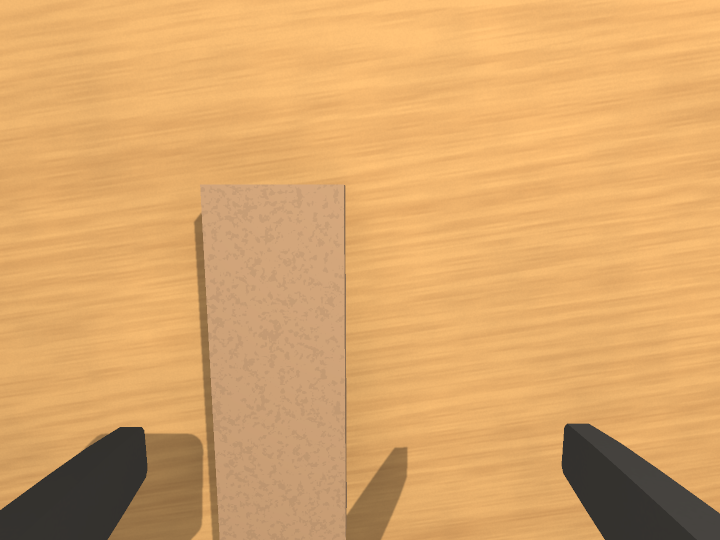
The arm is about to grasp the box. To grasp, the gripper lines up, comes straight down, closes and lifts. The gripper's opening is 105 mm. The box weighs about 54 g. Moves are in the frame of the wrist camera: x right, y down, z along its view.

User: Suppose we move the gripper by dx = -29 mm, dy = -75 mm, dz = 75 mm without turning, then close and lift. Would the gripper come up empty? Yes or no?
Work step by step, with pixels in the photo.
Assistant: Open fingertips: (158, 197) and (414, 196)
Their height above the table: 5 mm
Way in: clear.
The fingers overlap it by 23 mm from their tips.
Width at the pads: 51 mm
Once gripped, the pads press on it head-on.
Weight: about 54 g
Center of mass: (283, 365), 72 mm horizontally from the middle of where it's gripped
The pads can hold that.
Answer: No

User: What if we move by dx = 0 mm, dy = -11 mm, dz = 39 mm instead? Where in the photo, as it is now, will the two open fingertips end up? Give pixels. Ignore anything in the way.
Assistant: (199, 370) and (512, 368)

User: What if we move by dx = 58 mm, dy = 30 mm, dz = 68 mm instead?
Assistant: (370, 459) and (634, 457)

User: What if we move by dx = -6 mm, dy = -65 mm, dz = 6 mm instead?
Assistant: (132, 194) and (530, 193)

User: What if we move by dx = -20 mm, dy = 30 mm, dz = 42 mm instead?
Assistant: (143, 489) and (450, 486)

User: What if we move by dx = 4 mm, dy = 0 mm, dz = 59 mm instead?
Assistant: (229, 389) and (506, 387)

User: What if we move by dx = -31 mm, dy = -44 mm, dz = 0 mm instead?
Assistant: (22, 274) and (440, 273)
